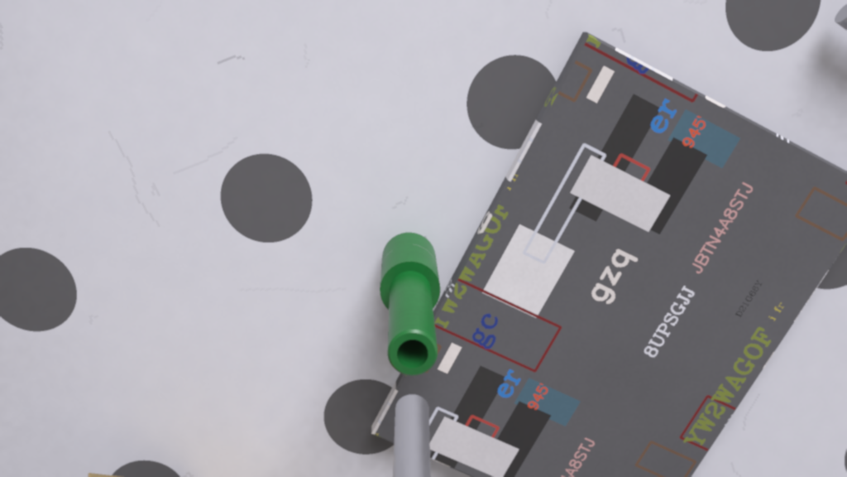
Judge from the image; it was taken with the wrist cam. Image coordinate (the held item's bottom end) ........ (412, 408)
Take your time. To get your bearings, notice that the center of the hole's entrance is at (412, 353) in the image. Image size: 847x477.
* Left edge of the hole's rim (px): (397, 354)
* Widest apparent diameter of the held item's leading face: 33 px
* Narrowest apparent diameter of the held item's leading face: 28 px
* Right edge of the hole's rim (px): (428, 353)
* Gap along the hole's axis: 15 mm
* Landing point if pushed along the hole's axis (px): (410, 366)
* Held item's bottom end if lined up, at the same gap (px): (414, 395)
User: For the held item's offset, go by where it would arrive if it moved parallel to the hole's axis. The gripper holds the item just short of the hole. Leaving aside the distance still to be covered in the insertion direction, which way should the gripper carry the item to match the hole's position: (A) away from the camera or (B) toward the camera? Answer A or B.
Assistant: B
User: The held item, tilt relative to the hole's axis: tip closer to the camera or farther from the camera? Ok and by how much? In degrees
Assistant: 5 degrees closer
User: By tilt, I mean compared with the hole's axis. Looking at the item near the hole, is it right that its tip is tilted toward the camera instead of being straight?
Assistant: Yes
